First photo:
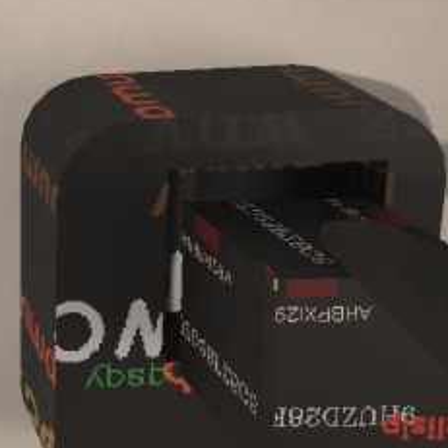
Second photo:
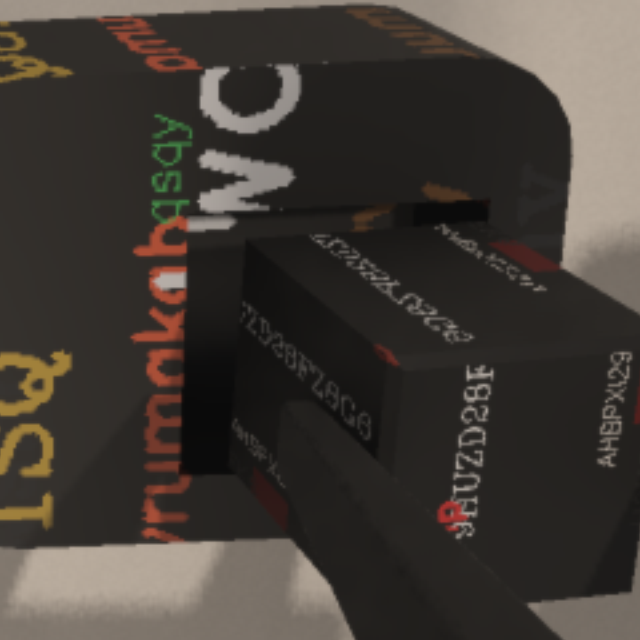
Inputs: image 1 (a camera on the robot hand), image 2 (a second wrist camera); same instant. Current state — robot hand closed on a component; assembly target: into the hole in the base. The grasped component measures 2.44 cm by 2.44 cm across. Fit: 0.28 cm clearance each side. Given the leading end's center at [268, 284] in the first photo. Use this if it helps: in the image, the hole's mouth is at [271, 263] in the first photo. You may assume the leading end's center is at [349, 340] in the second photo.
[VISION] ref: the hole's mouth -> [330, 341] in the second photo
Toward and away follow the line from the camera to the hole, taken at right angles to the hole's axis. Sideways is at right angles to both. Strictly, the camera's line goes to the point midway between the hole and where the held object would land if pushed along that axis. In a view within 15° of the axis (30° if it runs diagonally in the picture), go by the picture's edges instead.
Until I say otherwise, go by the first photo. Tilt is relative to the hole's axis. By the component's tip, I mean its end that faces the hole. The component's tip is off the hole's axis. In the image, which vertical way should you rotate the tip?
Up
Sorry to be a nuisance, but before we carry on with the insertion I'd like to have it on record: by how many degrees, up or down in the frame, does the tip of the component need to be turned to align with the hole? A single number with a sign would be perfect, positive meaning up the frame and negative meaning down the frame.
+4°
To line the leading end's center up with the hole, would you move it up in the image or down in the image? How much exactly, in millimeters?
up, 2.3 mm
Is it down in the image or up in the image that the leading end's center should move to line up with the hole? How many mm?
up, 2.3 mm
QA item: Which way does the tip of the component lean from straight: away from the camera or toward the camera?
The tip leans 4° away from the camera.
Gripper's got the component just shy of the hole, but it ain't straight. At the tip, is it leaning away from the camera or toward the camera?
Away
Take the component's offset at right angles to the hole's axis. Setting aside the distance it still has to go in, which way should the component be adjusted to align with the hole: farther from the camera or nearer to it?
Farther
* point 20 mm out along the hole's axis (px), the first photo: [367, 357]
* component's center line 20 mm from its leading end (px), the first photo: [368, 368]
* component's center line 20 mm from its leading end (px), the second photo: [508, 474]
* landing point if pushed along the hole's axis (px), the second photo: [327, 317]
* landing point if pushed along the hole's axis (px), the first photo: [252, 267]
